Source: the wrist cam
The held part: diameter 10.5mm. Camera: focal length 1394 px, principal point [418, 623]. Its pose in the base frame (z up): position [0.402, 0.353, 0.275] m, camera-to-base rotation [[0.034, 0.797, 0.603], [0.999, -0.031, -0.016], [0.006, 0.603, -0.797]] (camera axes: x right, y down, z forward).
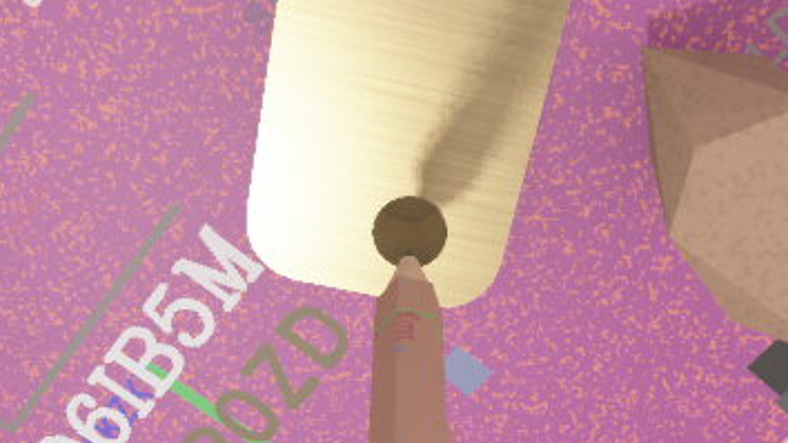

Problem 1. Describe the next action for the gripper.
It's lined up and straight, so slide it straight in.
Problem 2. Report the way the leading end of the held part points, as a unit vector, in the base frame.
[0.00, 0.00, -1.00]
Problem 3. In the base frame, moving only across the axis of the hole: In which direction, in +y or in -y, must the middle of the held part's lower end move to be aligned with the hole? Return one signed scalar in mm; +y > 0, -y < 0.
0
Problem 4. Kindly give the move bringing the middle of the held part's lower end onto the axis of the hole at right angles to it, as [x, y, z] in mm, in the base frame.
[-0.3, 0.1, 0.0]
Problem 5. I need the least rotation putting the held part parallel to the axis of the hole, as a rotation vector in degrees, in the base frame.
[0, 0, 0]
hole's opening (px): [409, 233]
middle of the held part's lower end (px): [409, 251]
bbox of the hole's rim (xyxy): [372, 196, 447, 268]
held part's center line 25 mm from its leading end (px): [408, 317]
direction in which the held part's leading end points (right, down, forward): [0.00, -0.61, 0.80]
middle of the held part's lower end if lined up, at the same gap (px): [409, 249]
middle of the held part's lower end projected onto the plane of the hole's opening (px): [409, 234]
